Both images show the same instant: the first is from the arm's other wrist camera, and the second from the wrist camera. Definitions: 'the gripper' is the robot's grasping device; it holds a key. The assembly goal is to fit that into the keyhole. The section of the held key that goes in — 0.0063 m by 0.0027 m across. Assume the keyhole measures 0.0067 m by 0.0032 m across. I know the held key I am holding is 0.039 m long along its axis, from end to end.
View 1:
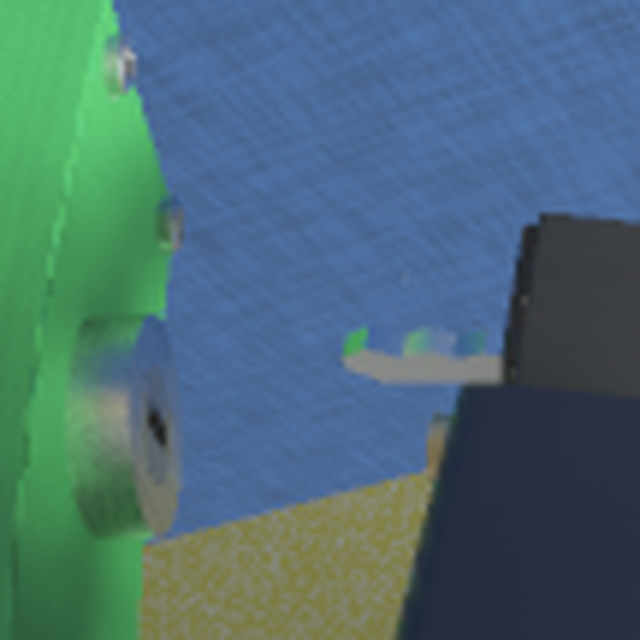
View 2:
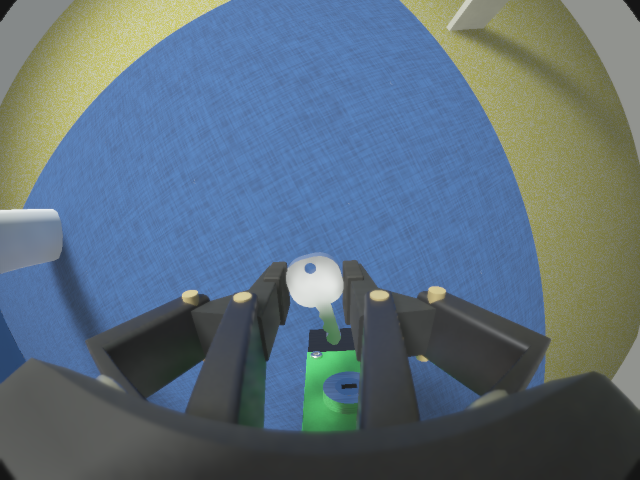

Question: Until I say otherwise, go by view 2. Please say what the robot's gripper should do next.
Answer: Swing the key's rear end 12.6 deg right and 12.9 deg to the far side, pivoting on its tip. Shift the key 6.1 mm right and 3.8 mm to the near side. Then push it straight in.
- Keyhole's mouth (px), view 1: (157, 425)
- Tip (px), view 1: (347, 352)
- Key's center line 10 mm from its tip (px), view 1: (440, 353)
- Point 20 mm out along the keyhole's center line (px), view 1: (346, 418)
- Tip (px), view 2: (335, 342)
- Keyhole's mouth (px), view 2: (349, 386)
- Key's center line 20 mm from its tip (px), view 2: (322, 303)
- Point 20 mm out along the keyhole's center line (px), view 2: (350, 348)
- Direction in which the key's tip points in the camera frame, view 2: [0.27, 0.92, 0.28]
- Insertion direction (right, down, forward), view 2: [0.03, 1.00, 0.09]
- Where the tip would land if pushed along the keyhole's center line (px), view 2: (335, 381)
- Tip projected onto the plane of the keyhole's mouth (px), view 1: (148, 360)
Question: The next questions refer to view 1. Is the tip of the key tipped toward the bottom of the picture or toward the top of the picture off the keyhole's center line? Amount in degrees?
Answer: 3.1 deg up
